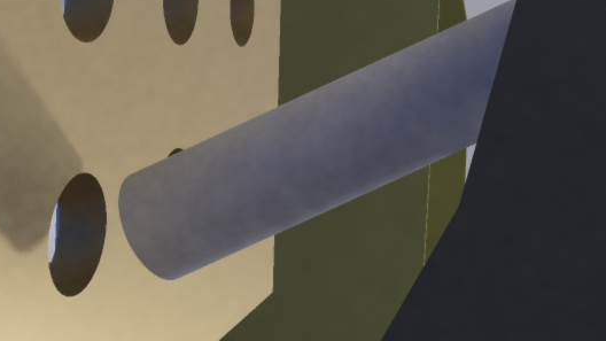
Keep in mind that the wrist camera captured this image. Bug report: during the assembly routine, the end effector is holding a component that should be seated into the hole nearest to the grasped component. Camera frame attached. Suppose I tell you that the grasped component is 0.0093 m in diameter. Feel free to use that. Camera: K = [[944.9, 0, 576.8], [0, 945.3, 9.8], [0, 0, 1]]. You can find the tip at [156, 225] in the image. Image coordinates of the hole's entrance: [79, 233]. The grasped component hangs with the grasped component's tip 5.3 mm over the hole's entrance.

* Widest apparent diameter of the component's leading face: 114 px
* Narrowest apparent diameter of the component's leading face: 61 px
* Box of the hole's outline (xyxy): [47, 172, 106, 296]
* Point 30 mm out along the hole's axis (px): [460, 235]
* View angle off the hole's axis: 65 degrees
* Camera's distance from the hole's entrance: 8.6 cm
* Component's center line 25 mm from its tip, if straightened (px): [465, 226]
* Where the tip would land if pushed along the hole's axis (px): [90, 225]

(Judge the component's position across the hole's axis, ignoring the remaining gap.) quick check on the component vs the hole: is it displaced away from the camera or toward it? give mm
away from the camera, 1.7 mm

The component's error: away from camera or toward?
Away from the camera.

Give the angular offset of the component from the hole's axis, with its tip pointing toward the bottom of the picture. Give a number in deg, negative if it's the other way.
24

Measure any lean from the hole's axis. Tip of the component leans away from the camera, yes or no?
Yes

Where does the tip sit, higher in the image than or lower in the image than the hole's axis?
Higher
